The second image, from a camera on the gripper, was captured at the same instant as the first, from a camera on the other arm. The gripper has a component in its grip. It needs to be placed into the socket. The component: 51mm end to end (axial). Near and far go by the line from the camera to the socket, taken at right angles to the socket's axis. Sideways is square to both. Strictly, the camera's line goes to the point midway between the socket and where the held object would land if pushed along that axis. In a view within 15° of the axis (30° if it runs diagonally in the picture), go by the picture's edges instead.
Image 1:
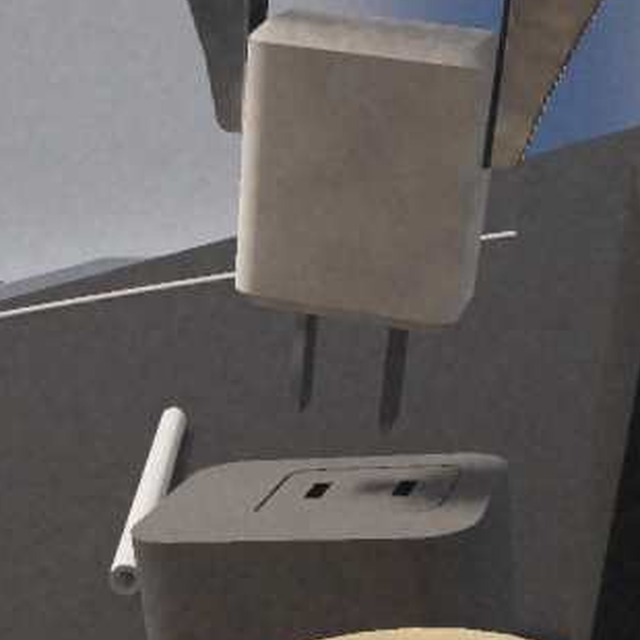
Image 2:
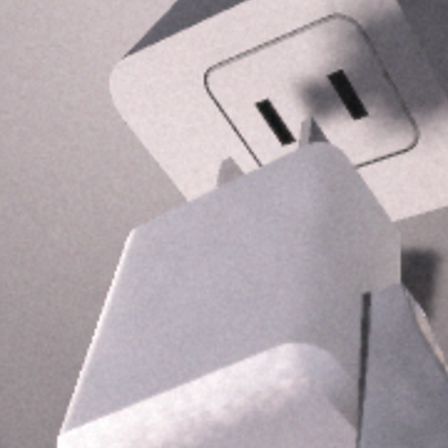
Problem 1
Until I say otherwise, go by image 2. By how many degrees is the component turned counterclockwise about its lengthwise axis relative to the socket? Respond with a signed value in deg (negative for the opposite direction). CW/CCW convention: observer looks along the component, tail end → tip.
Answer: 0.0

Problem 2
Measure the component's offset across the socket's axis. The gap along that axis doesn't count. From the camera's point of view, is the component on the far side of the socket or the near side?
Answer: The far side

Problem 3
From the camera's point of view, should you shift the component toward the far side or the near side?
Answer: The near side

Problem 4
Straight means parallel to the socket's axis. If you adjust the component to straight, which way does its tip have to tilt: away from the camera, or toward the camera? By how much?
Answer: Toward the camera, 8.3 degrees

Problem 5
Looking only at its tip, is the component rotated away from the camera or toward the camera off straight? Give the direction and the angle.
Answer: Away from the camera, 8.3°

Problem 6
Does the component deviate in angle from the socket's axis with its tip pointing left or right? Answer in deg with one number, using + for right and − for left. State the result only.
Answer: -11.5

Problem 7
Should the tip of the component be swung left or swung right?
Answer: It should be swung right.
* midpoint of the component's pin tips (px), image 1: [343, 417]
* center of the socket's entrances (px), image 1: [360, 489]
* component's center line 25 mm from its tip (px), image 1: [360, 238]
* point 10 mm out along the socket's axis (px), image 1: [353, 420]
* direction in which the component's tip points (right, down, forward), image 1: [-0.07, 0.85, 0.51]
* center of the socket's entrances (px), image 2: [311, 109]
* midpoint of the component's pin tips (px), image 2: [279, 155]
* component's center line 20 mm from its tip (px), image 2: [263, 251]
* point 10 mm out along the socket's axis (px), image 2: [287, 148]
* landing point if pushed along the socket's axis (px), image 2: [304, 114]
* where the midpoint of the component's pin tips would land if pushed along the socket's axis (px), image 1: [351, 490]

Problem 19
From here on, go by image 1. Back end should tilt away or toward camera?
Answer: away

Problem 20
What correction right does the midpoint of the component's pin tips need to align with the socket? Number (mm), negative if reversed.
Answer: 1

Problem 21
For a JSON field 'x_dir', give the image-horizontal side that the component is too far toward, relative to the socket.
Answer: left
